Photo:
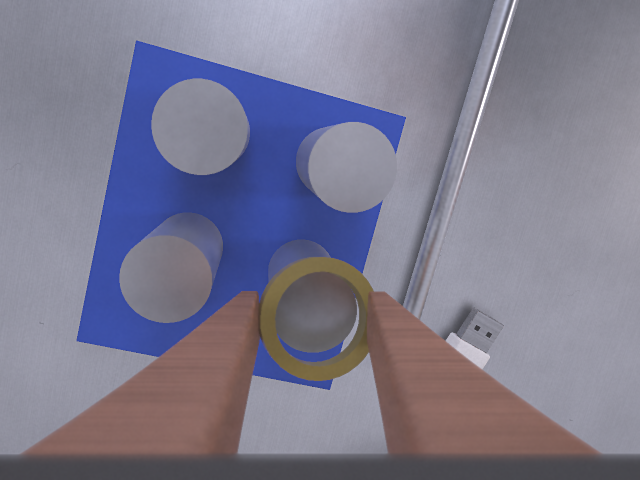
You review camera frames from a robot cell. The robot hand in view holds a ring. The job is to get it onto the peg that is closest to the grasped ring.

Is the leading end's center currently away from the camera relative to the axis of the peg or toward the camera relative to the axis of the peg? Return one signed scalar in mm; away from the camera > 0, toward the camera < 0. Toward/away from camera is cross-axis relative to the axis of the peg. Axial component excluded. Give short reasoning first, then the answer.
Leading end at (316, 316), peg at (314, 311)
Gap along the axis ≈ 3.8 mm
Pushed straight on, it lands at (314, 311)
Its miss has a component of 0.3 px toward the camera
Scale that way ≈ 3.68 px/mm
Offset = 0.3 / 3.68 = 0.1 mm
So: -0.1
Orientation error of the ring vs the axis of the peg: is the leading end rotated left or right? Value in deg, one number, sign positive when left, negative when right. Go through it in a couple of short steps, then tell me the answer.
Leading end at (316, 316)
10 mm back along its center line: (327, 321)
If it were straight, that would be at (320, 330)
The difference has a component of 8.9 px right
At about 4.29 px/mm, that's 8.9 / 4.29 = 2.1 mm
Its back end leans asin(2.1 / 10) = 12° that way, so its leading end points left
So: 12
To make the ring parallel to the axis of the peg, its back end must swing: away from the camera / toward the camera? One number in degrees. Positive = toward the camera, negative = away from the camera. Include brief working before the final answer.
Leading end at (316, 316)
10 mm back along its center line: (327, 321)
If it were straight, that would be at (320, 330)
The difference has a component of 5.5 px toward the camera
At about 4.05 px/mm, that's 5.5 / 4.05 = 1.4 mm
Its back end leans asin(1.4 / 10) = 8° that way, so its leading end points away from the camera
So: -8
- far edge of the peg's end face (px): (327, 350)
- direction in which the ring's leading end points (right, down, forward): [-0.27, 0.02, 0.96]
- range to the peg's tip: 13.8 cm
